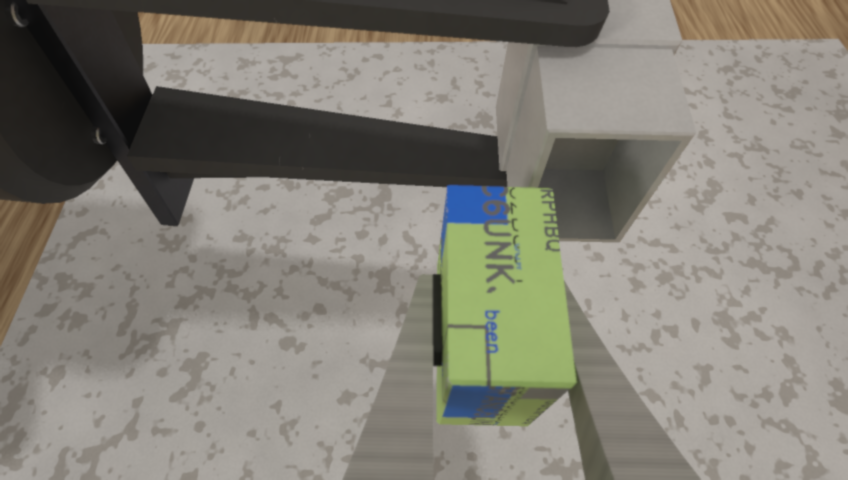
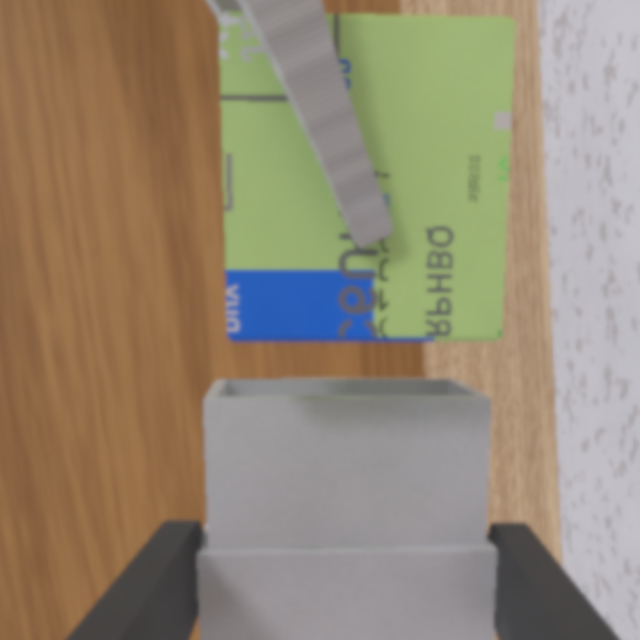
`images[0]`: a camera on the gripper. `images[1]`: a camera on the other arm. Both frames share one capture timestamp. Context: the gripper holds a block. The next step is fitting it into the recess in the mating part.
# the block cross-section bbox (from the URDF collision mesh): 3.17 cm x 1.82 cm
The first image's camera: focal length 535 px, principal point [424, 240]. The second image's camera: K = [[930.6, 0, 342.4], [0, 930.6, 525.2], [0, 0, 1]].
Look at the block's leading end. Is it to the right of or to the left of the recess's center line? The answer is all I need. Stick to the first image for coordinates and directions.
left
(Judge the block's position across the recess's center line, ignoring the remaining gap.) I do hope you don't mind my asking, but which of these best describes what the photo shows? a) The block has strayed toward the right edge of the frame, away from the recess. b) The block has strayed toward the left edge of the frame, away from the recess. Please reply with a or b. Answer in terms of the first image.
b
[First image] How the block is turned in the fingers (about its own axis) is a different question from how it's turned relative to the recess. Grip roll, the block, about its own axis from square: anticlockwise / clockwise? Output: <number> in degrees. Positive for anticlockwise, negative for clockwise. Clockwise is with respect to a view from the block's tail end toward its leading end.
-1
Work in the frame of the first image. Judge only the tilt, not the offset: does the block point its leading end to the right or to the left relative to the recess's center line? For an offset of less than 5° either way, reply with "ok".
ok
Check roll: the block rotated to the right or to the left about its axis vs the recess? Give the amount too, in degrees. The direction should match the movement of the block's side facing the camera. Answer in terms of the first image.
right, 1°
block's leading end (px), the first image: [487, 230]
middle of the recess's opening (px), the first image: [589, 195]
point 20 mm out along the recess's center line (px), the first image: [603, 285]
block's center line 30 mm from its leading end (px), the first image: [494, 382]
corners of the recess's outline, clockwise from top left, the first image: [555, 137], [681, 140], [615, 239], [520, 237]
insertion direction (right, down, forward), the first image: [0.02, -0.87, 0.49]
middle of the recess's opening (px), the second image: [342, 386]
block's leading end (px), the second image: [360, 338]
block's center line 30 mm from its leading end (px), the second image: [362, 76]
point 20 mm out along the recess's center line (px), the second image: [342, 246]
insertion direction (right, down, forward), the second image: [0.00, 0.97, 0.25]
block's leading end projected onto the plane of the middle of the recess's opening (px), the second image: [359, 404]
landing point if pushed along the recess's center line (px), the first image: [485, 195]
